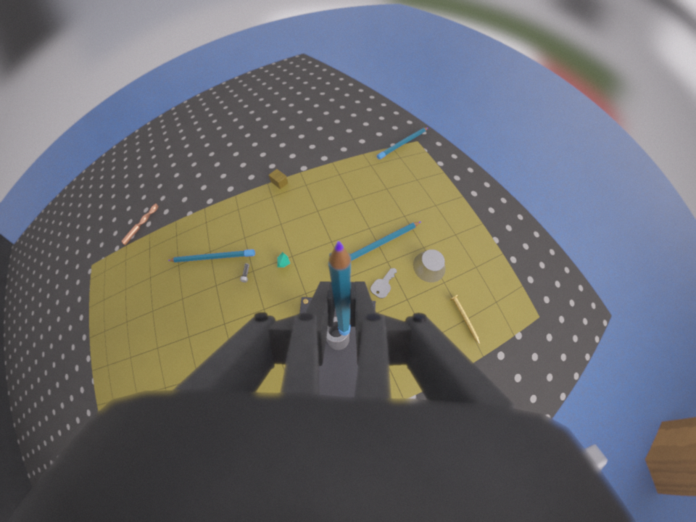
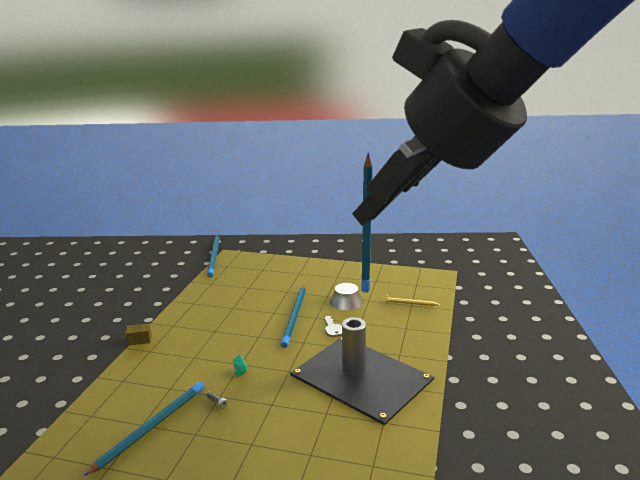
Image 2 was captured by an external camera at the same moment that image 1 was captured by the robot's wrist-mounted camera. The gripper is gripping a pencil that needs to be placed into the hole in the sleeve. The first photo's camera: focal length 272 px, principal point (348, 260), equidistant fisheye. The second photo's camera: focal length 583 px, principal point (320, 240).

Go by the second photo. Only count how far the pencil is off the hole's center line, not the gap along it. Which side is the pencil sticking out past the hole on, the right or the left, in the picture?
right
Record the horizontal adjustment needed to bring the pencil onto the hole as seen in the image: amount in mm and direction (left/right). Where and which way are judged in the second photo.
10.9 mm left
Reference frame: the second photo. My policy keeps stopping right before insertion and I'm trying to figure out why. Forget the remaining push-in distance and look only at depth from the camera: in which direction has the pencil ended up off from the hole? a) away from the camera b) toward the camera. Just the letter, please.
a
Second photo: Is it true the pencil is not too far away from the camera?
No
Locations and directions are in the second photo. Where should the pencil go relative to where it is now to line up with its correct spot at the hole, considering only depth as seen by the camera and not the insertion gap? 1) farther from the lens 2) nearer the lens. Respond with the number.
2
